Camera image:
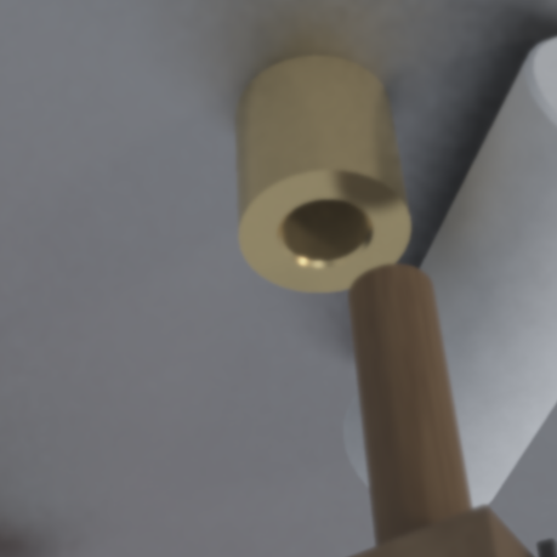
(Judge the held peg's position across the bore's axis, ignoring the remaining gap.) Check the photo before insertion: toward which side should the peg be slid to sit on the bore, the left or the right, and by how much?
The left, 7 mm
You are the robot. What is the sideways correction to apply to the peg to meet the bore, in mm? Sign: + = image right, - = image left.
-7 mm
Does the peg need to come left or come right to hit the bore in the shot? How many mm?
Left, 7 mm
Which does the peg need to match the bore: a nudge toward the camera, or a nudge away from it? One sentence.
It needs a nudge toward the camera.
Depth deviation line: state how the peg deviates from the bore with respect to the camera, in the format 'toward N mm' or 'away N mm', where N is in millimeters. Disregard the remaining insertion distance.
away 2 mm
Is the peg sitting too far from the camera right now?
Yes
